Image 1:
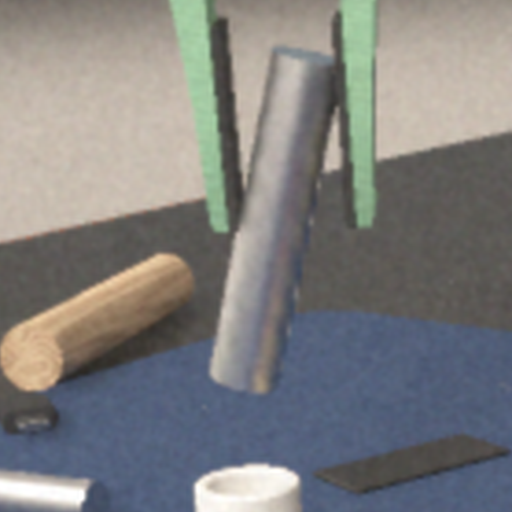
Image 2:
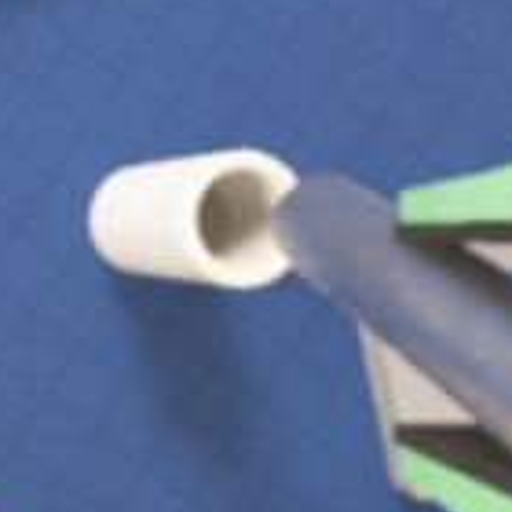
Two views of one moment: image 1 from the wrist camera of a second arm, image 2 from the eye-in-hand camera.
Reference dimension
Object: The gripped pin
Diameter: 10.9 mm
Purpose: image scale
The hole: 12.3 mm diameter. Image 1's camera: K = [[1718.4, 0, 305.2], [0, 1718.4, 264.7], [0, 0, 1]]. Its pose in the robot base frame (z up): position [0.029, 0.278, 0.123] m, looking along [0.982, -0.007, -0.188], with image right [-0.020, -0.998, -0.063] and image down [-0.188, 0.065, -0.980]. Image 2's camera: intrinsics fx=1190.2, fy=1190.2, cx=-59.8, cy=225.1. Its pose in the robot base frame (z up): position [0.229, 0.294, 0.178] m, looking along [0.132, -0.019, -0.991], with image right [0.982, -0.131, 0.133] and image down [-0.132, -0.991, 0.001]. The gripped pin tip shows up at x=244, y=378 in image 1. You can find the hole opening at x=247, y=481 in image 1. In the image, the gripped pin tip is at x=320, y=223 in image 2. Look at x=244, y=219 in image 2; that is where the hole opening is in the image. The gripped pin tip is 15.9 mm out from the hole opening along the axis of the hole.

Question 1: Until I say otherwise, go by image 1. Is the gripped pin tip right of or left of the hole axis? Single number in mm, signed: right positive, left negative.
1
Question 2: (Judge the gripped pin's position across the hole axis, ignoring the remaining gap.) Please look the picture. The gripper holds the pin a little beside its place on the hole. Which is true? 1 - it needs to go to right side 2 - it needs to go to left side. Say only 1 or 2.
2
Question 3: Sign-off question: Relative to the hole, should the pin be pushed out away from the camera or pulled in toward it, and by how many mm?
In toward the camera, 2 mm
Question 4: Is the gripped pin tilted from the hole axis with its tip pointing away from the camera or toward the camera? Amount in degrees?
Away, 6 degrees
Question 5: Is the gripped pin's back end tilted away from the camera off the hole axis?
No
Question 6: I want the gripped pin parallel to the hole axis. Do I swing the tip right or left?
Right
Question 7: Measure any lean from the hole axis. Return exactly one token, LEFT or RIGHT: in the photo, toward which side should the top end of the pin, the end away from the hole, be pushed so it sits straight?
LEFT
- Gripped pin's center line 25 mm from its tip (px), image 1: x=275, y=223
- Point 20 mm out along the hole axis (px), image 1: x=237, y=355
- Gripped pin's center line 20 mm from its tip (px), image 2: x=402, y=280
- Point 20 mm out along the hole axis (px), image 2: x=319, y=218
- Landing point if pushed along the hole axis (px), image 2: x=261, y=223
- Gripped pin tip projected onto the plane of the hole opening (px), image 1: x=251, y=477
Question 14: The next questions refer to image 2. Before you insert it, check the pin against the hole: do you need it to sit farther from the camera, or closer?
Closer
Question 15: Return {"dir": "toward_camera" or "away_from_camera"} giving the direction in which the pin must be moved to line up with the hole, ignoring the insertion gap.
{"dir": "toward_camera"}
